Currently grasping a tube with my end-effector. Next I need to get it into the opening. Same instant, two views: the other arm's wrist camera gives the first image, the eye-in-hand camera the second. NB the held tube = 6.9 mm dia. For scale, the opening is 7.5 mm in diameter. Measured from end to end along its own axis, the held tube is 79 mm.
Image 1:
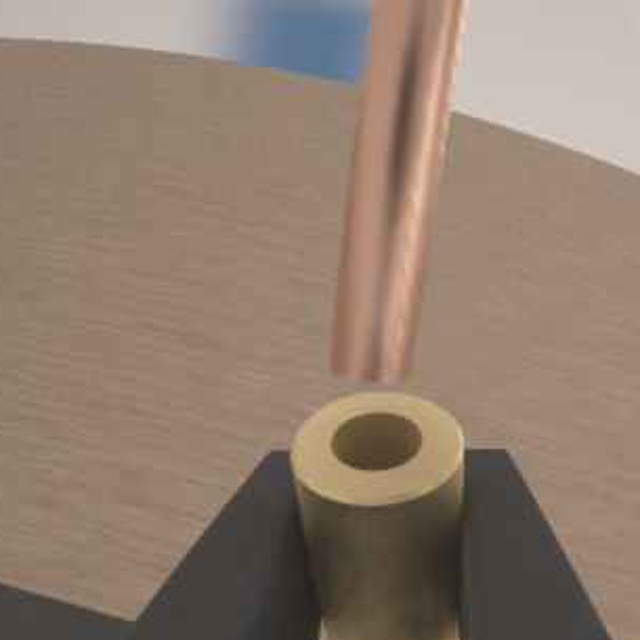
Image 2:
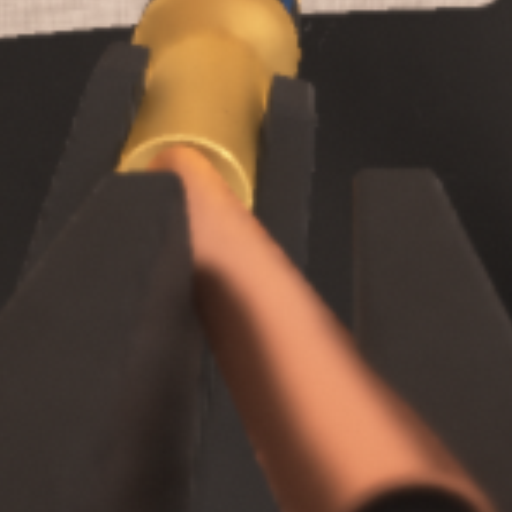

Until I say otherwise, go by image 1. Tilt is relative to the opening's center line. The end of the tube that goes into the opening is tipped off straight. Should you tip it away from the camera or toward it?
away
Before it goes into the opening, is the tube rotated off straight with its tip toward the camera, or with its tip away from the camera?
It's rotated with its tip toward the camera.
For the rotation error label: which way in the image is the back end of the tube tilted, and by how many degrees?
Right, 10°
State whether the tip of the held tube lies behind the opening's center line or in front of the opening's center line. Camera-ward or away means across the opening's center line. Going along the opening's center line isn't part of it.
Behind
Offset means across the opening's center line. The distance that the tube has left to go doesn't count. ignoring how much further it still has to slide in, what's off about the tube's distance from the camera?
it's too far
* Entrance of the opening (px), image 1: (376, 440)
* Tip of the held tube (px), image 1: (370, 369)
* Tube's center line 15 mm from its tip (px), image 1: (392, 188)
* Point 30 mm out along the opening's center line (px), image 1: (353, 65)
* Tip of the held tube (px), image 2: (178, 181)
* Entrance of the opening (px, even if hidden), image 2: (180, 201)
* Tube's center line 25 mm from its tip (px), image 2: (211, 235)
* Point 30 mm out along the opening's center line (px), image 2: (145, 365)
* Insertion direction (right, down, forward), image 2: [-0.04, -0.56, 0.83]
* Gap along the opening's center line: 4.2 mm
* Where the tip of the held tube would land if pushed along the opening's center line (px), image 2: (182, 163)
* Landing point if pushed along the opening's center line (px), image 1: (373, 409)
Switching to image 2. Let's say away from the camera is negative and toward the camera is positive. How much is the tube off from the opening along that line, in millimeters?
+4.2 mm
